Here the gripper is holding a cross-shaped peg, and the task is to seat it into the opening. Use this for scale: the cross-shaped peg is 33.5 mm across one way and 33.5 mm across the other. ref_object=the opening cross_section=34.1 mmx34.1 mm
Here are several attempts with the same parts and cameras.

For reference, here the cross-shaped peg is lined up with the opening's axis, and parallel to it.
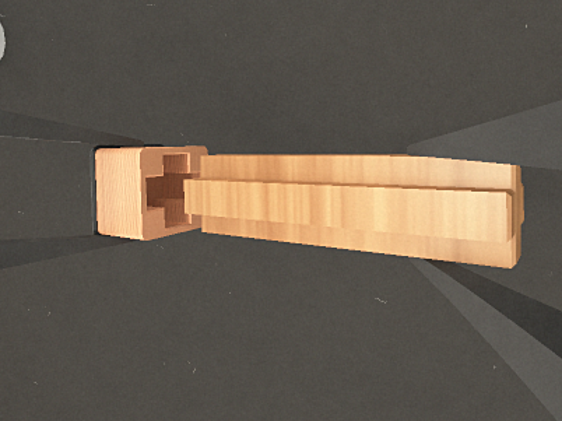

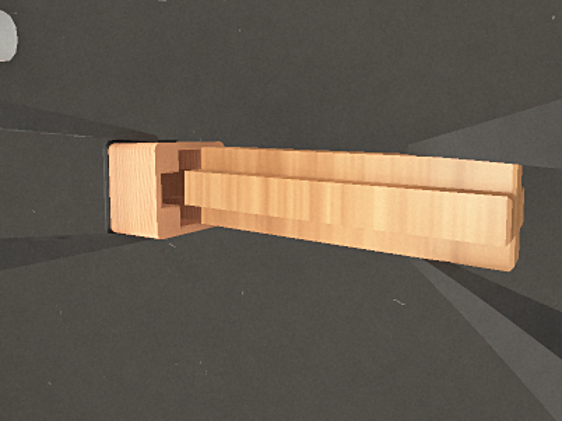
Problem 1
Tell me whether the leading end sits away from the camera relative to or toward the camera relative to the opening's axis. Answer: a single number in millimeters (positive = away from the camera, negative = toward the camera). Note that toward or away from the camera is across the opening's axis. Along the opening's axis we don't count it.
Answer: 2.4
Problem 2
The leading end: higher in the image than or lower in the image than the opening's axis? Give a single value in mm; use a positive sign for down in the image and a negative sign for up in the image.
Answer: -1.8
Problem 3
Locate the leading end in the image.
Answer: [210, 183]

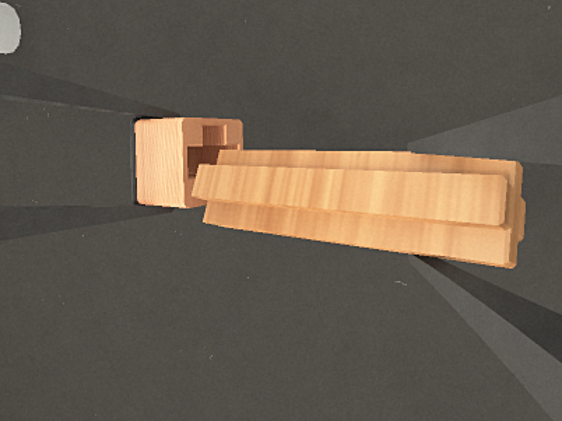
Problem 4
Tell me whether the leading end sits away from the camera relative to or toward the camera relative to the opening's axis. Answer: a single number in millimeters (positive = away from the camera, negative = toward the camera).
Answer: -4.3
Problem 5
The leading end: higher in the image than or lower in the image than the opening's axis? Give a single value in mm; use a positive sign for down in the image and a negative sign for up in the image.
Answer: 13.1
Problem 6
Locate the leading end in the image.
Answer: [220, 188]

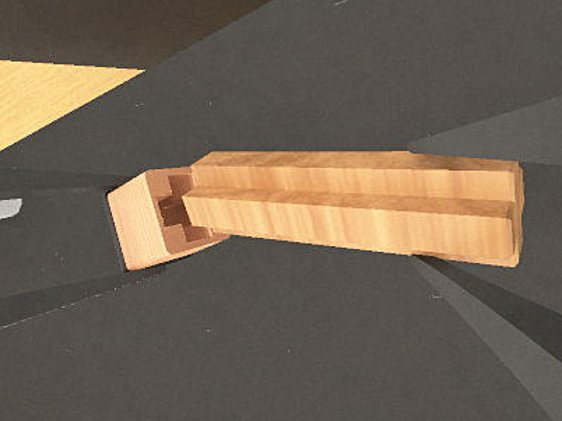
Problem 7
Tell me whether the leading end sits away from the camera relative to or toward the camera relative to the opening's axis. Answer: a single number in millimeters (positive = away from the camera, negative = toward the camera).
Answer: -8.0
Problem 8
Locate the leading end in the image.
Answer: [210, 192]

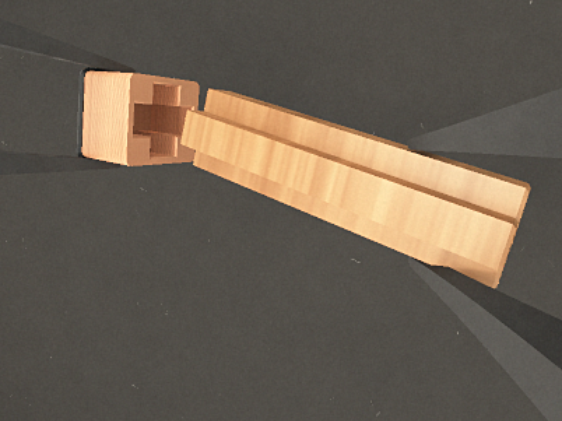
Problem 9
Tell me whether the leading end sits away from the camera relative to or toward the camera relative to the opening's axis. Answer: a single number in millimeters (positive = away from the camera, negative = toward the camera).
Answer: -2.6
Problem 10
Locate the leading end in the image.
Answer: [210, 126]
